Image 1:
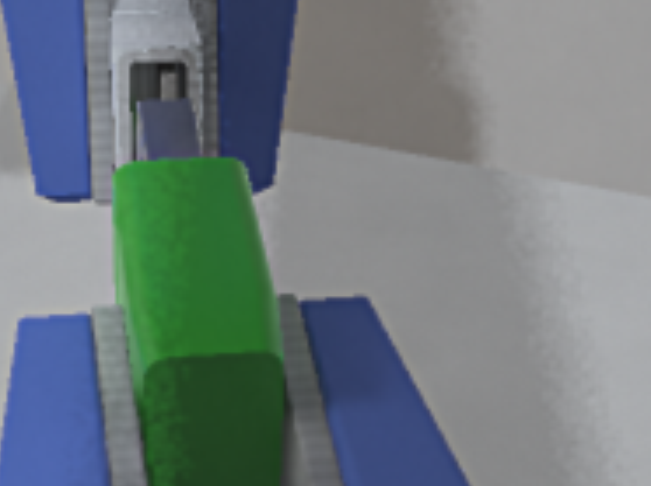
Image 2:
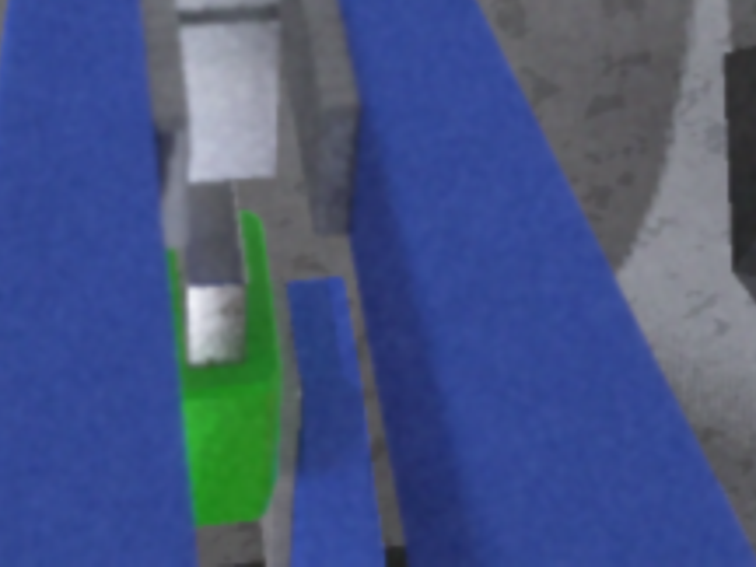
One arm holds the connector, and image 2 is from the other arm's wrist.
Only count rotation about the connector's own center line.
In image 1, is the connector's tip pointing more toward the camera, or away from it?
away
